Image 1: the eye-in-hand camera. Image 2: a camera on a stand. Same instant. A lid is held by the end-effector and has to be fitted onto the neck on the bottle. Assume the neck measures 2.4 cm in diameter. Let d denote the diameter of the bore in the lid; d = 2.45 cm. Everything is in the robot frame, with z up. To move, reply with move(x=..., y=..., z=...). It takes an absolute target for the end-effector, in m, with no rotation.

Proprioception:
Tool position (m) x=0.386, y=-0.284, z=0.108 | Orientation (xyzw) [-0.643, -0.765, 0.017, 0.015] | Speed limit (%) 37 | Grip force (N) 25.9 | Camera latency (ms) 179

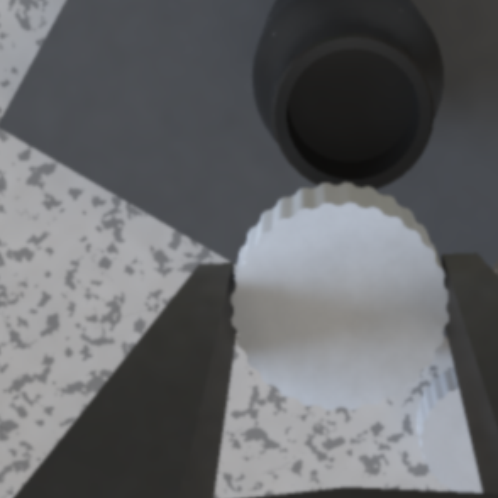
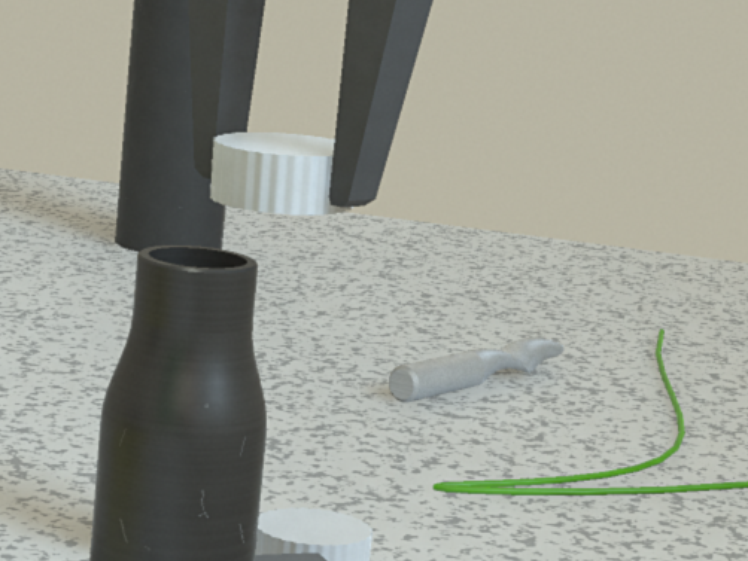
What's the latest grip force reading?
25.9 N
